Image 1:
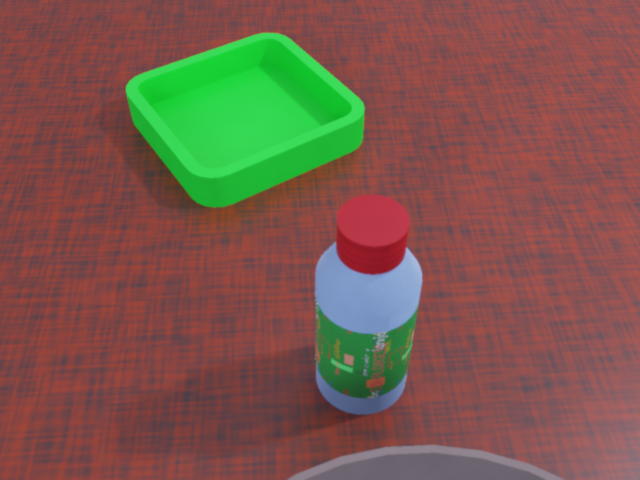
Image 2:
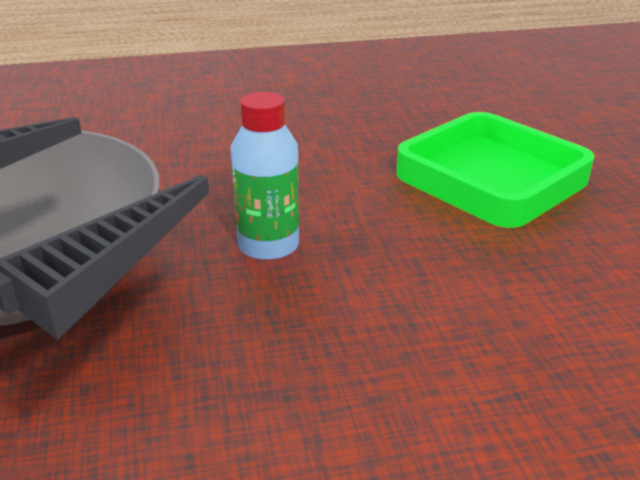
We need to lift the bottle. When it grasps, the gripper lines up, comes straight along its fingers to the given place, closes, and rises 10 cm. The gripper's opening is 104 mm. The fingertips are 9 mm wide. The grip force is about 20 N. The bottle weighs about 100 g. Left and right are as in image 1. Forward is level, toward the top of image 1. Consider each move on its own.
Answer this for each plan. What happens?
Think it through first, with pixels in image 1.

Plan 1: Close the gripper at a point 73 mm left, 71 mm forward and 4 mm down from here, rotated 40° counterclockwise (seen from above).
Open fingertips: (360, 336) and (390, 138)
Their height above the table: 110 mm
Way in: clear.
The fingers overlap it by 12 mm from their tips.
Width at the pads: 27 mm
Once gripped, the pads press on it about 5° from head-on.
Weight: about 100 g
Center of mass: (365, 316)
The pads can hold that.
Answer: It's held firmly, and lifts cleanly.

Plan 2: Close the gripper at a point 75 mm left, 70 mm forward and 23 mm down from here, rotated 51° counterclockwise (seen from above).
Open fingertips: (360, 172) and (379, 370)
Their height above the table: 91 mm
Way in: clear.
The fingers overlap it by 18 mm from their tips.
Width at the pads: 33 mm
Once gripped, the pads press on it about 30° from head-on.
Weight: about 100 g
Center of mass: (365, 316)
The pads can hold that.
Answer: It's held firmly, and lifts cleanly.
